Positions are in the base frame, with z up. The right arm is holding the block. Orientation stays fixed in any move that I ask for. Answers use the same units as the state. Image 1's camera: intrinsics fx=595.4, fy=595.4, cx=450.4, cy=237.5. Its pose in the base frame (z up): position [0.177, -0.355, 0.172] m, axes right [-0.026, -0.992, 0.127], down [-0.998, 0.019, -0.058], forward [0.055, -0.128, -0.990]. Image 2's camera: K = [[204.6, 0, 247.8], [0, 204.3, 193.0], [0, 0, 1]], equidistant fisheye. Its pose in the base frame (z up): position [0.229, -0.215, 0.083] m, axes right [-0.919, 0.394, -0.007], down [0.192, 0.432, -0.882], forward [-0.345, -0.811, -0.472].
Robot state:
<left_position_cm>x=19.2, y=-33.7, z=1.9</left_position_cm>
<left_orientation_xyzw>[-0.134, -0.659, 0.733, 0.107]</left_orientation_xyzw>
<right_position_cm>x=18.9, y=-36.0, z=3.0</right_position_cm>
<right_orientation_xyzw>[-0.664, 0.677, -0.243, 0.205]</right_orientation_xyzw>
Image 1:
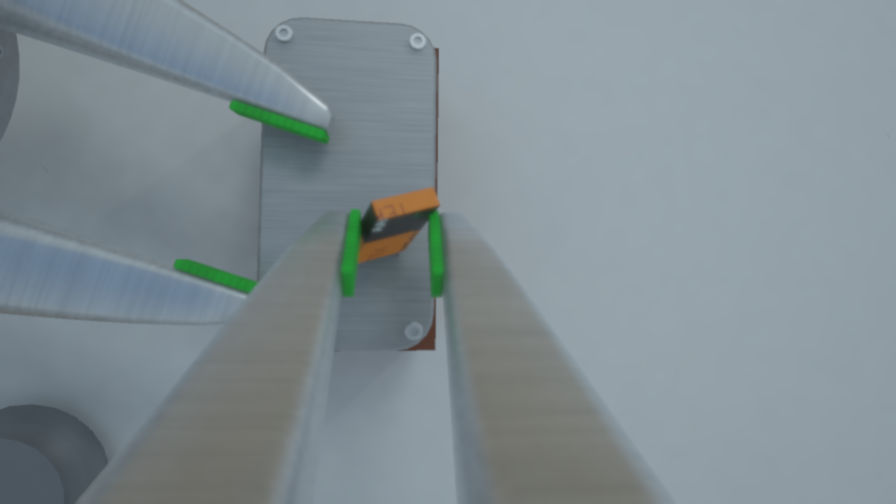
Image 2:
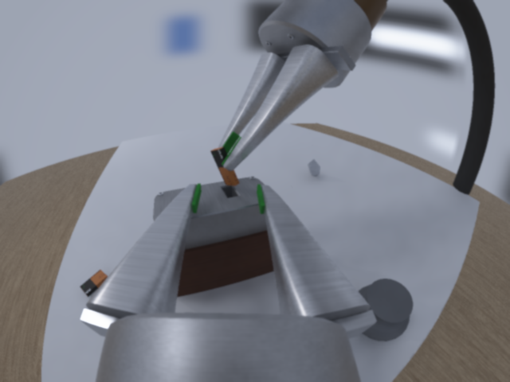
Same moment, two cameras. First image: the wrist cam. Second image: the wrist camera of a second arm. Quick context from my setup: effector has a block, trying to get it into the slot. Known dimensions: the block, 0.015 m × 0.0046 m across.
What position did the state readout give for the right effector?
x=18.9, y=-36.0, z=3.0
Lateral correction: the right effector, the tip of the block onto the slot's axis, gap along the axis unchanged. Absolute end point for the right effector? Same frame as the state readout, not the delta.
x=19.3, y=-35.6, z=3.0
